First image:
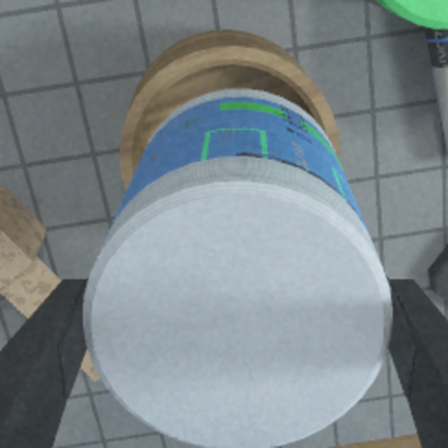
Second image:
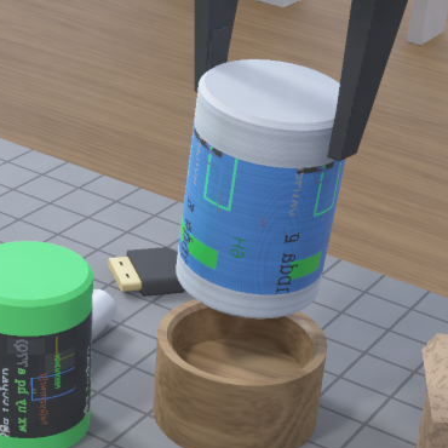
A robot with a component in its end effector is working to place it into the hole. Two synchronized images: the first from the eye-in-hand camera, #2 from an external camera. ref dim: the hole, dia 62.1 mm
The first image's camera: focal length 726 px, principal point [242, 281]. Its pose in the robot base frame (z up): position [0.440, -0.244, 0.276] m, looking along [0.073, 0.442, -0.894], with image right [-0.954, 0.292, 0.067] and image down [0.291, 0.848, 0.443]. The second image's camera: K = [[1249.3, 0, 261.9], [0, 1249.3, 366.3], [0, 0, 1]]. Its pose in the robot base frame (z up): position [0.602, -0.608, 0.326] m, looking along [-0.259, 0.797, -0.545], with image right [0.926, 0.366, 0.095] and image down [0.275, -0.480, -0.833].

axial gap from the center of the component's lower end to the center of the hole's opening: 27.6 mm
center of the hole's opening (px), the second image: [242, 337]
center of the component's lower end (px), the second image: [247, 280]
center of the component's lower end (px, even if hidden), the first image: [239, 189]
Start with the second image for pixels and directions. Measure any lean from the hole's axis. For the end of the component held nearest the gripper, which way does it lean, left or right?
right
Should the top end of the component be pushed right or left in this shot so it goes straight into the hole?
Left.
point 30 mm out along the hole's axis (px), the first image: [236, 189]
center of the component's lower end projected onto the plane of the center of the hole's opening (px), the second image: [241, 335]
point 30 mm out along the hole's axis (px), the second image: [248, 277]
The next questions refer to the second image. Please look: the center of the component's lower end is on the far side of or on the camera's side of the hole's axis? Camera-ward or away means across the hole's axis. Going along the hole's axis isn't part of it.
far side
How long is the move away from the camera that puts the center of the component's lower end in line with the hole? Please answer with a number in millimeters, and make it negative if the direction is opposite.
-1.3
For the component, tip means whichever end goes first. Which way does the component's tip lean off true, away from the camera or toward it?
Away
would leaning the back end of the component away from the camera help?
yes
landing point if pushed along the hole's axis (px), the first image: [234, 162]
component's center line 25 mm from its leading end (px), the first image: [239, 219]
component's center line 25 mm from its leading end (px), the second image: [255, 229]
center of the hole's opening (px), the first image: [230, 160]
